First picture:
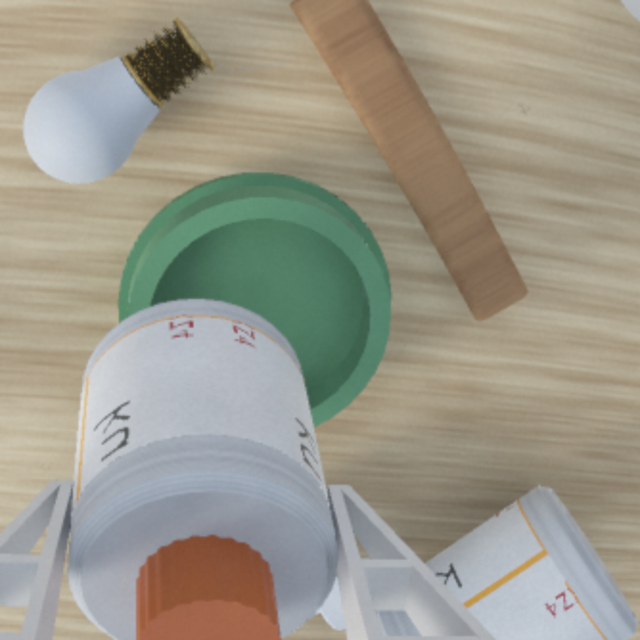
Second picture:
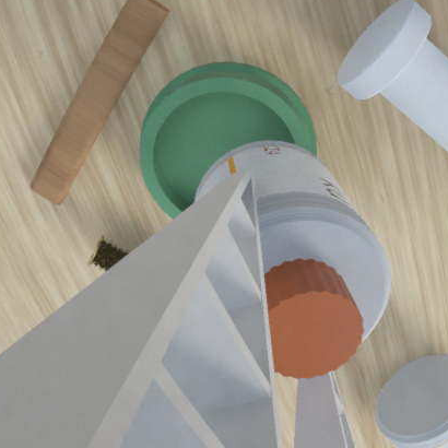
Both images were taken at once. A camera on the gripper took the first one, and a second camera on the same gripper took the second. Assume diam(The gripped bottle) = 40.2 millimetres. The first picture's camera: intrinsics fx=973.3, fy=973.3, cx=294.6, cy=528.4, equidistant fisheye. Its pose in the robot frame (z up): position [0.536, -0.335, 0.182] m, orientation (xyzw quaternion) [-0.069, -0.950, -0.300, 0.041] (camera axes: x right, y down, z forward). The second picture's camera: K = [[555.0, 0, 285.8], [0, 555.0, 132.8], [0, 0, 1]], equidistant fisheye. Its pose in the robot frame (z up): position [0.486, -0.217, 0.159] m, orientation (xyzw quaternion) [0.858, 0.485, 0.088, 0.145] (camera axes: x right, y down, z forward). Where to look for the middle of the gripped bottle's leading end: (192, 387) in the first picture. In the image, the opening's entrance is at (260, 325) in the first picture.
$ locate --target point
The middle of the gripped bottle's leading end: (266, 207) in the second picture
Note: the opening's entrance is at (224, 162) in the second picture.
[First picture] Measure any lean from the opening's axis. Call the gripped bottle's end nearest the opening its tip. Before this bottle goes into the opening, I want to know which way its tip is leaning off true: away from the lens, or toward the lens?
Toward the lens
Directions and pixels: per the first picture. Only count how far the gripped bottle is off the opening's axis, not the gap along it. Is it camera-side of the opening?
No.
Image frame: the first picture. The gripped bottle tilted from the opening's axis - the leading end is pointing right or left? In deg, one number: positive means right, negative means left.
1.3
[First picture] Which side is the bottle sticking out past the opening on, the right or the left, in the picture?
left
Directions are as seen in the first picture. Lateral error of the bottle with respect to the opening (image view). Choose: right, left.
Left
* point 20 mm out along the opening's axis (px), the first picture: (270, 369)
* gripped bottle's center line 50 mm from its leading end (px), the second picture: (299, 306)
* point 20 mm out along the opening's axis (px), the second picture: (217, 192)
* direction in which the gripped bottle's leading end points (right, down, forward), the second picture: [-0.17, -0.27, 0.95]
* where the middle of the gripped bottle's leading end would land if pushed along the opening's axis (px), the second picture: (266, 191)
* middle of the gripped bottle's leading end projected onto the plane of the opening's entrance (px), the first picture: (191, 363)
